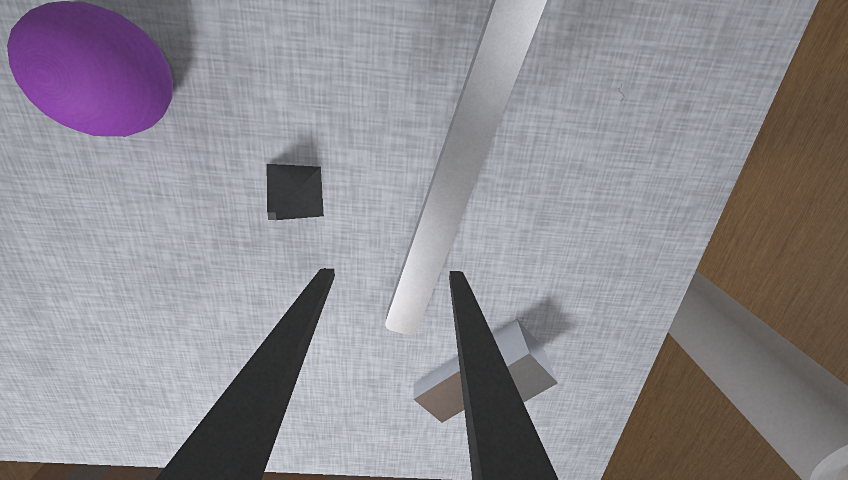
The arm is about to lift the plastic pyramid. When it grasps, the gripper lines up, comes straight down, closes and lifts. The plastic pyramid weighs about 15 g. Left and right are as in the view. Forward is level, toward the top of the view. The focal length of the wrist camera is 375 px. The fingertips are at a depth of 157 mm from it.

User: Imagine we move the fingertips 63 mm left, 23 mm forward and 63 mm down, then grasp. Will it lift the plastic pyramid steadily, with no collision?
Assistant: No

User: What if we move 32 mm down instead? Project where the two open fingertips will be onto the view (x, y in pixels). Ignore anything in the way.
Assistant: [347, 239] and [444, 241]

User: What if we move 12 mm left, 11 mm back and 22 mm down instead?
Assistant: [321, 269] and [420, 271]

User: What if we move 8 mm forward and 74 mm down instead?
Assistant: [359, 196] and [441, 198]

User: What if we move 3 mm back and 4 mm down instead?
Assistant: [337, 274] and [448, 276]

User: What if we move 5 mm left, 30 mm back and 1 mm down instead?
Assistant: [331, 327] and [436, 329]

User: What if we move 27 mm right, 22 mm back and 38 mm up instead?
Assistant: [394, 382] and [530, 384]

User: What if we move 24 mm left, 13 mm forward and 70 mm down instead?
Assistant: [316, 189] and [400, 191]

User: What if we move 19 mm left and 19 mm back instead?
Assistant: [296, 310] and [405, 312]
